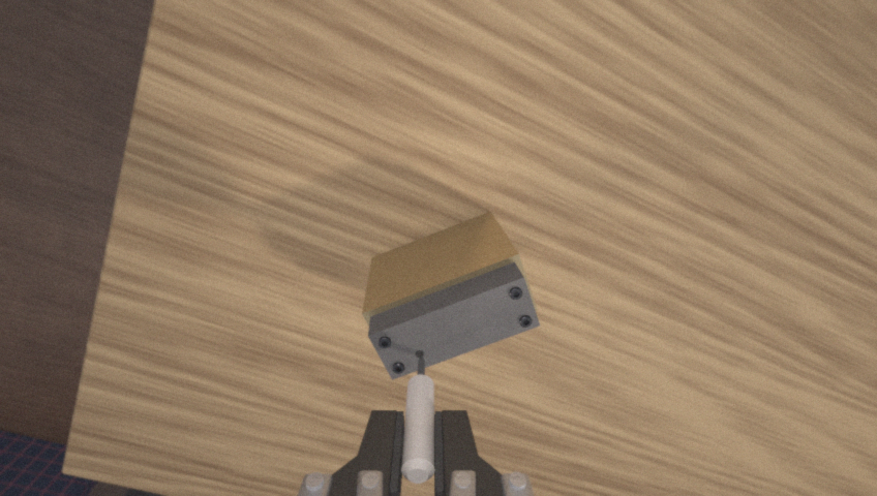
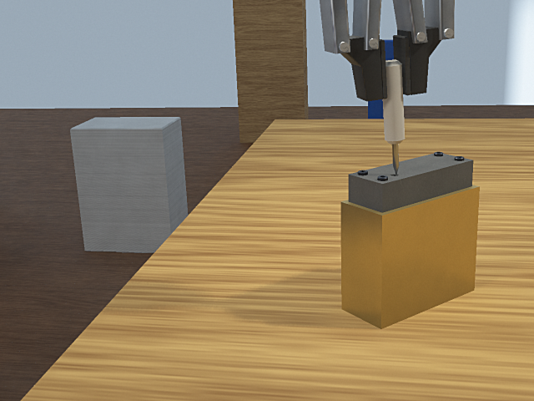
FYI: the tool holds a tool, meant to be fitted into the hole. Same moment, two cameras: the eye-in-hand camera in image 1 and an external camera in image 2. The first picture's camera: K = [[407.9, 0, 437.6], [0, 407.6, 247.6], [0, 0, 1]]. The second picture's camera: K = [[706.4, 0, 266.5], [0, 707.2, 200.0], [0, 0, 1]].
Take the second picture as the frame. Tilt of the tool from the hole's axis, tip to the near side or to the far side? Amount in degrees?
far side, 1°

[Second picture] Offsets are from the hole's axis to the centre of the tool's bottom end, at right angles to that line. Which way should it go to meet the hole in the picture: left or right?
Left

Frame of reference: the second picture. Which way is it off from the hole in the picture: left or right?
Right
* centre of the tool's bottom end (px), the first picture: (421, 354)
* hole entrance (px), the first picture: (419, 354)
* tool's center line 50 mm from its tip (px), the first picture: (418, 449)
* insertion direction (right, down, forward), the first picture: [-0.08, -0.38, 0.92]
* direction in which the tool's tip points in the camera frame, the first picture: [-0.02, -0.38, 0.92]
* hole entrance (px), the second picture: (394, 174)
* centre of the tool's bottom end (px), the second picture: (396, 174)
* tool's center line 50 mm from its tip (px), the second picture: (392, 80)
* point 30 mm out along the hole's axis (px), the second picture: (395, 118)
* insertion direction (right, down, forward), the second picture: [0.04, 0.95, 0.30]
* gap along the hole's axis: 0 mm
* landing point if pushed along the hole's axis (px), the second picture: (396, 174)
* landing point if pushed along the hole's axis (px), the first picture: (421, 354)

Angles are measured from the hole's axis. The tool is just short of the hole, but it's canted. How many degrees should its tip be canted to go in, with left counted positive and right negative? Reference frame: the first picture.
+4°

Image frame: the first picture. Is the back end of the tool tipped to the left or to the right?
left
